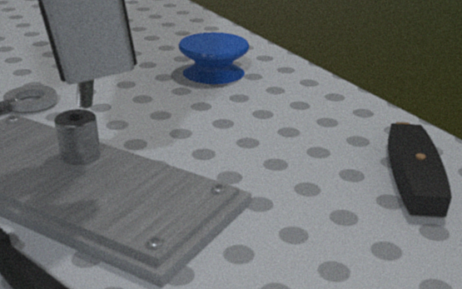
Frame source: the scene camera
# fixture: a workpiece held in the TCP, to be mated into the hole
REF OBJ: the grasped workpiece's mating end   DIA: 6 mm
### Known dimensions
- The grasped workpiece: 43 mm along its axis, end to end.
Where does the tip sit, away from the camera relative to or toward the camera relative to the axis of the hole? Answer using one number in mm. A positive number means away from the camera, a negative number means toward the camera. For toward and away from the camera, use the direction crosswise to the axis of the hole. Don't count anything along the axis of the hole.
-3

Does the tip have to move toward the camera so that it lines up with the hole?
No

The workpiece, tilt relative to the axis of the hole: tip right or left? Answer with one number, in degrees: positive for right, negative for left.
-8.0

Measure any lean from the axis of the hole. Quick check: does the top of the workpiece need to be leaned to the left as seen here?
Yes.

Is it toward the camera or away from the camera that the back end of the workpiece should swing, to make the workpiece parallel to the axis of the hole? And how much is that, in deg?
Away, 15.9°

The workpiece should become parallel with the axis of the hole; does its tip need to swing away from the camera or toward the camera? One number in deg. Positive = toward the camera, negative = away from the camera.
15.9

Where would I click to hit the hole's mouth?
[75, 117]

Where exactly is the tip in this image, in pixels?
[84, 104]

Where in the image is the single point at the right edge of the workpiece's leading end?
[92, 104]

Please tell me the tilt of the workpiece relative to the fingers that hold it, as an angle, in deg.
19.5°

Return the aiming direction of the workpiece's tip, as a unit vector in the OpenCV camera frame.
[-0.21, 0.65, 0.73]

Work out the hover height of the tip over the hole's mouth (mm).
6 mm

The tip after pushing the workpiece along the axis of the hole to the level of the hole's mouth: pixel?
[86, 119]
